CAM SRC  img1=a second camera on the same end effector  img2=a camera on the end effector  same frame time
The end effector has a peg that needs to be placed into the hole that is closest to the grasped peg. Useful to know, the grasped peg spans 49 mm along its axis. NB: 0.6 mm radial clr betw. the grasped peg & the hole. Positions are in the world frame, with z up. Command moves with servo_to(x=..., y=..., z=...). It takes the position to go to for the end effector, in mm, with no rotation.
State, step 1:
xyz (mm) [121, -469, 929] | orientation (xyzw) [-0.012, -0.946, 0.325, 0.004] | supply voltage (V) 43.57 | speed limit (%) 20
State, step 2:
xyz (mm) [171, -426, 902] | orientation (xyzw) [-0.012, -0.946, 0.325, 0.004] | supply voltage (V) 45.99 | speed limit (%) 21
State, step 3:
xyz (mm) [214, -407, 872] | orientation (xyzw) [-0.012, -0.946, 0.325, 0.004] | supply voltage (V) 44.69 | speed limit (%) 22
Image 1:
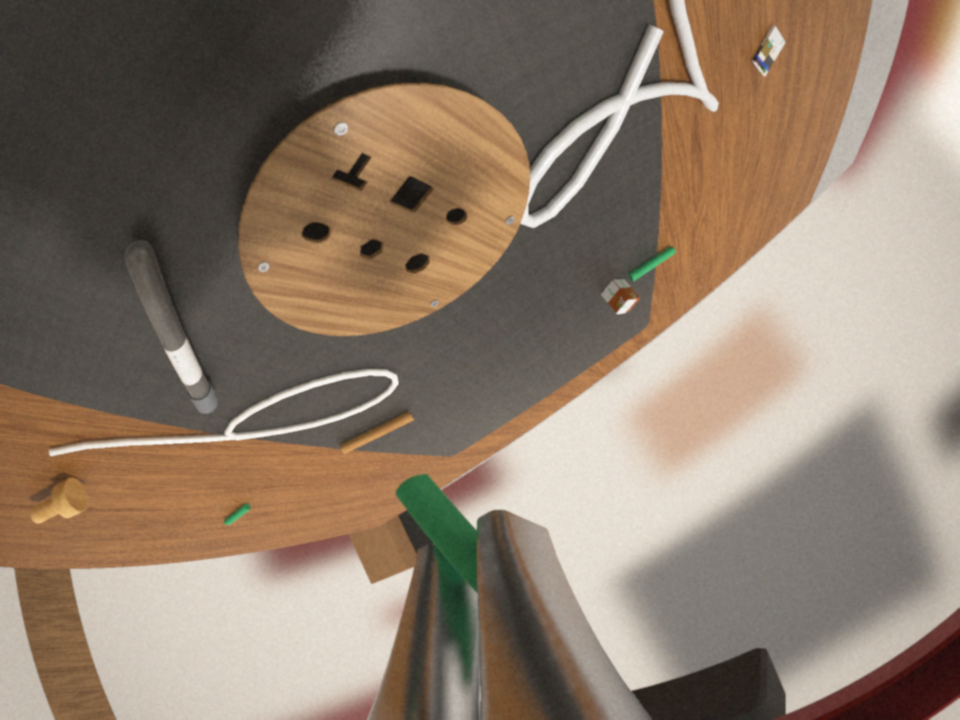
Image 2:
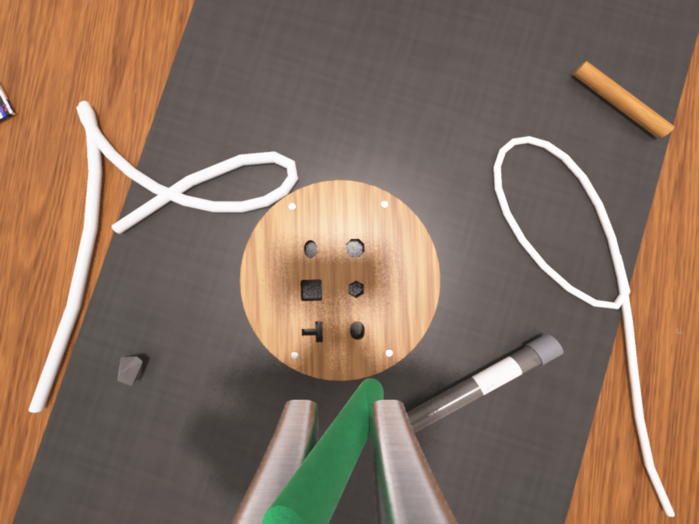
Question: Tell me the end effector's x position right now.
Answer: 214
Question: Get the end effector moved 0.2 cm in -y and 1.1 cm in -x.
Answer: servo_to(x=203, y=-409, z=872)
